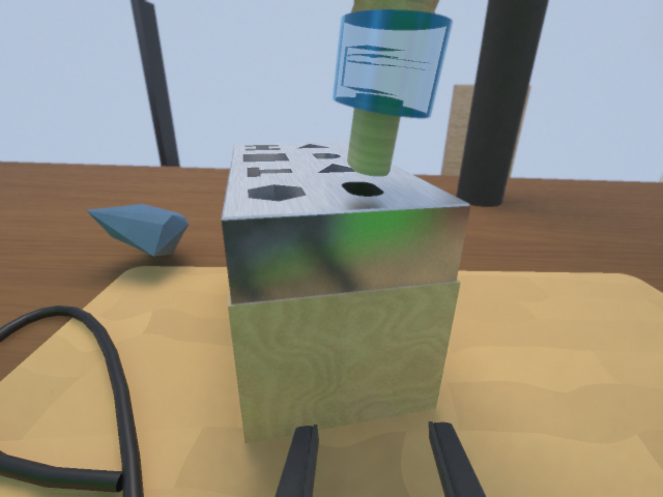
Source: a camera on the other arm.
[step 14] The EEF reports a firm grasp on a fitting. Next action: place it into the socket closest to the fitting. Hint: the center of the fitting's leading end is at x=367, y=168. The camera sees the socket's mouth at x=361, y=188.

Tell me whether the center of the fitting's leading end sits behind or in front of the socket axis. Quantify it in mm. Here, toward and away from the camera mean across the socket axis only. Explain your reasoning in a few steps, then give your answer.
Tip at x=367, y=168, socket at x=361, y=188
Gap along the axis ≈ 7.9 mm
Pushed straight in, it lands at x=366, y=187
Its miss has a component of 0.9 px away from the viewer
Scale that way ≈ 0.63 px/mm
Offset = 0.9 / 0.63 = 1.4 mm
Answer: Behind, 1.4 mm
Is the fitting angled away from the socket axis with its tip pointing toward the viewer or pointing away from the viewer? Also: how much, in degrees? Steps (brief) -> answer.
Tip at x=367, y=168
50 mm back along its center line: x=391, y=19
If it were straight, that would be at x=376, y=19
The difference has a component of 1.2 px toward the viewer
At about 0.56 px/mm, that's 1.2 / 0.56 = 2.1 mm
Its top leans asin(2.1 / 50) = 2° that way, so its tip points away from the viewer
Answer: Away, 2°
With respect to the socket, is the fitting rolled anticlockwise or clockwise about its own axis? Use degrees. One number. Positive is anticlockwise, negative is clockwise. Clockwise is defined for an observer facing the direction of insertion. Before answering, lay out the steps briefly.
Across its tip, its midline runs from x=351, y=167 to x=383, y=169
Matched to the socket, that would run from x=351, y=167 to x=383, y=169
So it's rolled about 0°
Answer: 0
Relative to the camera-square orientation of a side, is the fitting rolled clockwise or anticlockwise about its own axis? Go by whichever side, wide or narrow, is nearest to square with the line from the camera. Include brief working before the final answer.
Across its tip, its midline runs from x=351, y=167 to x=383, y=169
Square to the camera, that would run from x=350, y=165 to x=384, y=170
So it's rolled about 20° anticlockwise
Answer: Anticlockwise
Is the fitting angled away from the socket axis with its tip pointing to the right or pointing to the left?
Left
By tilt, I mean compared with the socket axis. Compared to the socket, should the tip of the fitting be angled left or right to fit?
Right.
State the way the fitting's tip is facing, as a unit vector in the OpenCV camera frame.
[-0.11, 0.88, 0.46]
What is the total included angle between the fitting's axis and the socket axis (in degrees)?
6°
